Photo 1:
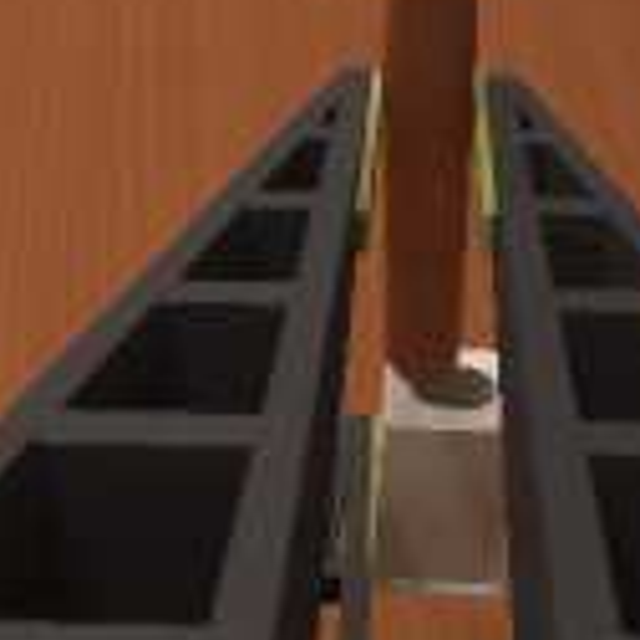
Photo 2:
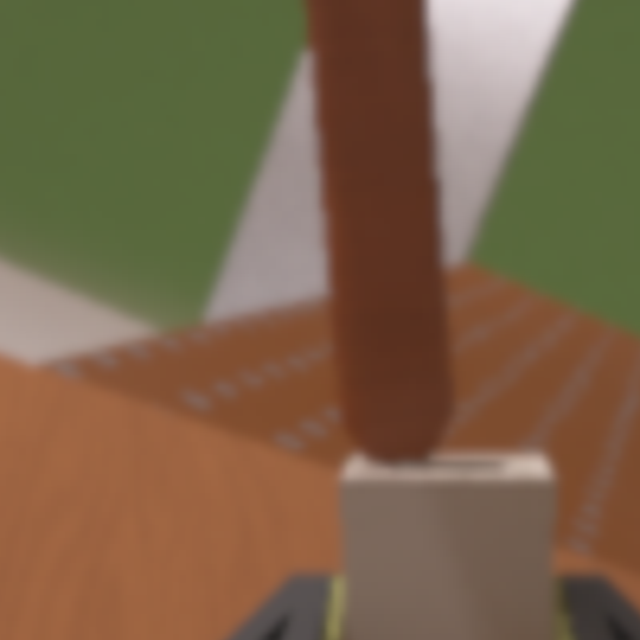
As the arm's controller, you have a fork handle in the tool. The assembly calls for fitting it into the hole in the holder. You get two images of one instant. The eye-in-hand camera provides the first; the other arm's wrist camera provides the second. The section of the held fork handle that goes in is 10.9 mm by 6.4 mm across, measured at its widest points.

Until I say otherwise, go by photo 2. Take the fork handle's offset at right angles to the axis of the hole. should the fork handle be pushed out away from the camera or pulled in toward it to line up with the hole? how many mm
pulled in toward the camera, 2.1 mm

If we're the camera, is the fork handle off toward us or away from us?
away from us

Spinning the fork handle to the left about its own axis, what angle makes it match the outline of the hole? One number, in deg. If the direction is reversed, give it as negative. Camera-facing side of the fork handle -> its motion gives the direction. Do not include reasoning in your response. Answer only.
0
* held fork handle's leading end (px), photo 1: (421, 371)
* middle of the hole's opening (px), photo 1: (452, 386)
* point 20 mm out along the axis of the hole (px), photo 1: (466, 286)
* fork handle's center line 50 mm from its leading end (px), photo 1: (427, 109)
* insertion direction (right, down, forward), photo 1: [-0.08, 0.82, 0.57]
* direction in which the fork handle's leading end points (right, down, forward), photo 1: [-0.02, 0.78, 0.63]
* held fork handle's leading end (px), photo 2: (399, 458)
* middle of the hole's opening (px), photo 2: (448, 465)
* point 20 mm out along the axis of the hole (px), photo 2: (448, 246)
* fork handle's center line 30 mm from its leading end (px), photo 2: (376, 130)
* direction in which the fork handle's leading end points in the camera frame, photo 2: [0.06, 0.97, 0.22]
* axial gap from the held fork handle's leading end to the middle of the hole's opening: 0.4 mm
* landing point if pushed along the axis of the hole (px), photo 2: (399, 462)
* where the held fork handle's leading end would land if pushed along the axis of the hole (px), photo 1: (421, 373)

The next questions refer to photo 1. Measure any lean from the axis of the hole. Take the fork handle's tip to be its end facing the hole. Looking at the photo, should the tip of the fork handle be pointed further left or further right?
It should be pointed further left.

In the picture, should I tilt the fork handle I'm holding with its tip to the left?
Yes
